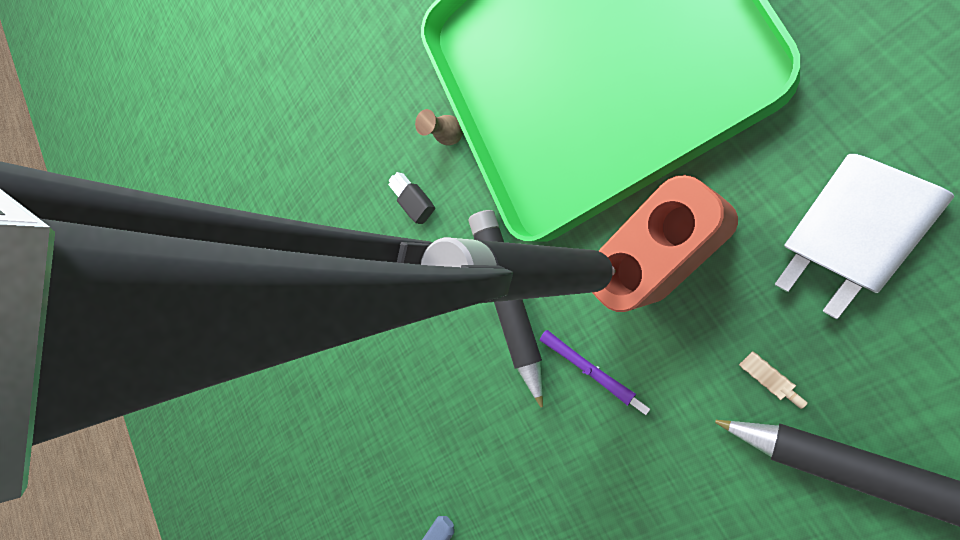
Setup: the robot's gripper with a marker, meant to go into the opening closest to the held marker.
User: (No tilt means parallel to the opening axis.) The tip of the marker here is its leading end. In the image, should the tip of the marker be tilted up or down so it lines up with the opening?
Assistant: up

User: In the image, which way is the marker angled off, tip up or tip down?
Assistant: Tip down

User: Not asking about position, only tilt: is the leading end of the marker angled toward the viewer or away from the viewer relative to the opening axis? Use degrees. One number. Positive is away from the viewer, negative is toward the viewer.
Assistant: -2

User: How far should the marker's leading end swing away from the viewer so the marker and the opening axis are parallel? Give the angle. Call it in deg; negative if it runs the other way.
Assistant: 2

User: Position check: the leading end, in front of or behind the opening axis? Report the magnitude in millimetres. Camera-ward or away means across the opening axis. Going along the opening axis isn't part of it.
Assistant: behind, 3 mm

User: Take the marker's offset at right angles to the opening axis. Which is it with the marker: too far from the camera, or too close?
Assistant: Too far from the camera, 3 mm.
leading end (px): [614, 271]
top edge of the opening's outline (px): [618, 252]
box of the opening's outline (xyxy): [599, 252, 642, 295]
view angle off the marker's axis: 20 deg
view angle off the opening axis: 17 deg
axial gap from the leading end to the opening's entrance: 0 mm
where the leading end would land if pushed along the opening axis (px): [614, 271]
